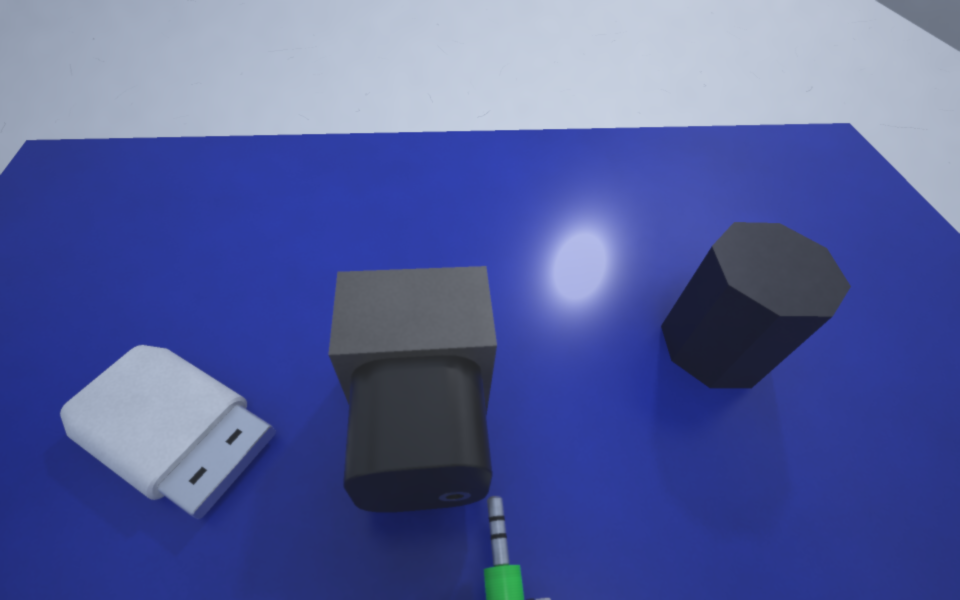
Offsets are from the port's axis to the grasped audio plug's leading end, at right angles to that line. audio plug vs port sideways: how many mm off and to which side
9 mm, right

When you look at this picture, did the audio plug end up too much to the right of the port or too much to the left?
right

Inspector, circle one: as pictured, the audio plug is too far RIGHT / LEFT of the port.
Right

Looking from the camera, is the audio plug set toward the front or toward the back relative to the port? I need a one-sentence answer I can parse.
It is set toward the front.

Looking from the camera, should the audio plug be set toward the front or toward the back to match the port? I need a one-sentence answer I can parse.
It should be set toward the back.
